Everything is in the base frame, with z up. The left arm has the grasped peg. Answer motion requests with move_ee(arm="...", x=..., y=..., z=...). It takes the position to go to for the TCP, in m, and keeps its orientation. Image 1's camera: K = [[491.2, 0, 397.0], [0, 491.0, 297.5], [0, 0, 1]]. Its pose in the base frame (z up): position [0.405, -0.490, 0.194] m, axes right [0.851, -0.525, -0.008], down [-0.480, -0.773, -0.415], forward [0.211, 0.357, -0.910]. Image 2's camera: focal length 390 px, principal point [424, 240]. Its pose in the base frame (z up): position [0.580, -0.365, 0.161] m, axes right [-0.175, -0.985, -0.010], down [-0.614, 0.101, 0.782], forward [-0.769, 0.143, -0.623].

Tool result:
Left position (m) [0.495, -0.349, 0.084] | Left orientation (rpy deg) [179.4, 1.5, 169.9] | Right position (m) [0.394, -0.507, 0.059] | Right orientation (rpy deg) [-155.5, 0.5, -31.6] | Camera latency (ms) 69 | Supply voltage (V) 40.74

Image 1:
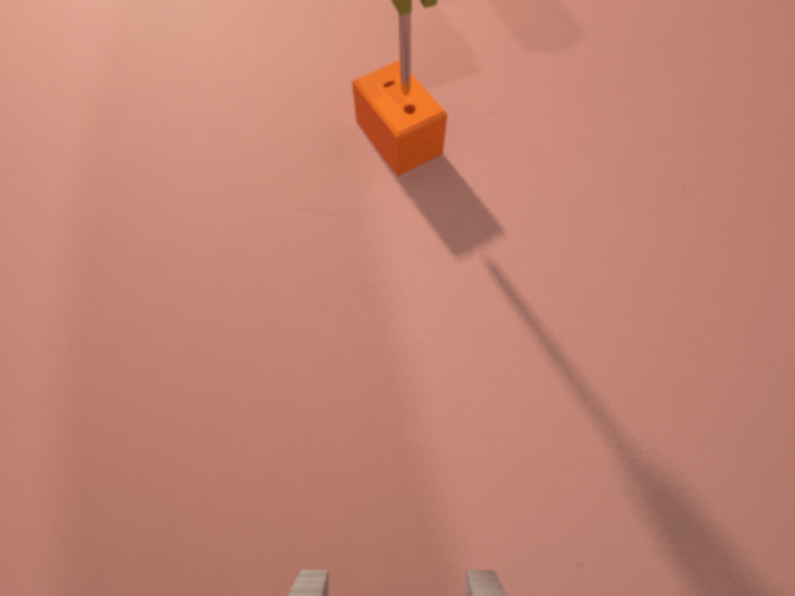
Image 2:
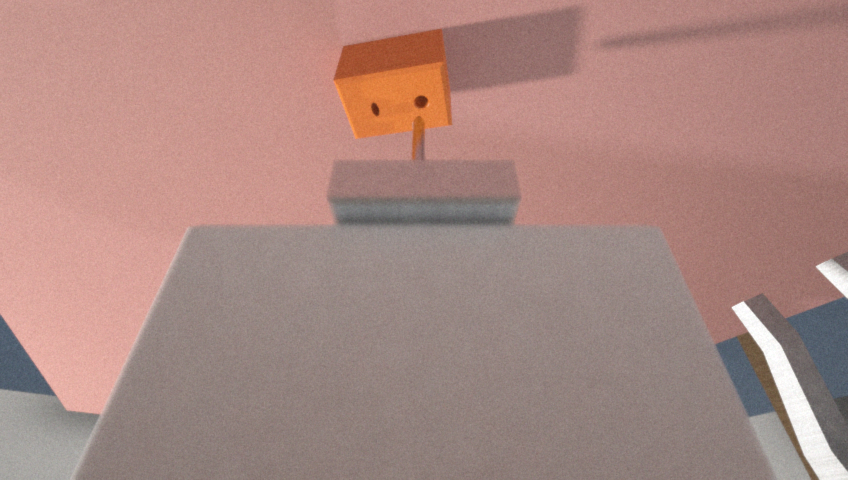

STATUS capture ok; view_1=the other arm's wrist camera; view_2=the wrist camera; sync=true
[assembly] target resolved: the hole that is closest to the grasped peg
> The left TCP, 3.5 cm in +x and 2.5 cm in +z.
move_ee(arm="left", x=0.530, y=-0.349, z=0.109)
